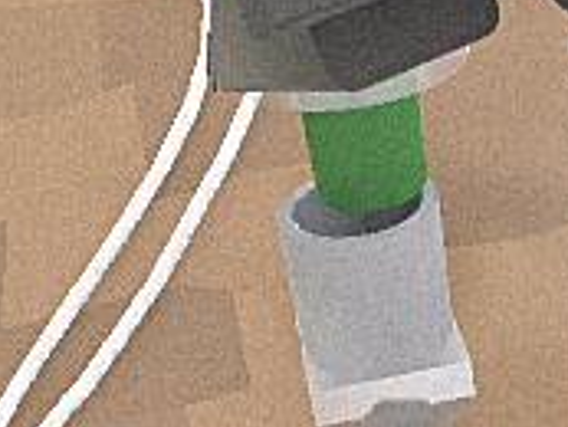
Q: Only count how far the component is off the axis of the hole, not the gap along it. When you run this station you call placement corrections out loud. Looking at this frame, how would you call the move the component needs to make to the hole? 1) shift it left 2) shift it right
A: 1
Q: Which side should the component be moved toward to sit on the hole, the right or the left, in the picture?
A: left
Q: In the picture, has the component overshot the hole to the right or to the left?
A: It has overshot to the right.
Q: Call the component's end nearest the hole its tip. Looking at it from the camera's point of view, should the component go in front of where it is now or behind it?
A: front
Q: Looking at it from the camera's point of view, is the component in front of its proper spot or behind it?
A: behind
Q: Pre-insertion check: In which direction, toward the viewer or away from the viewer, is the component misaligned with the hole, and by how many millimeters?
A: Away from the viewer, 6.0 mm
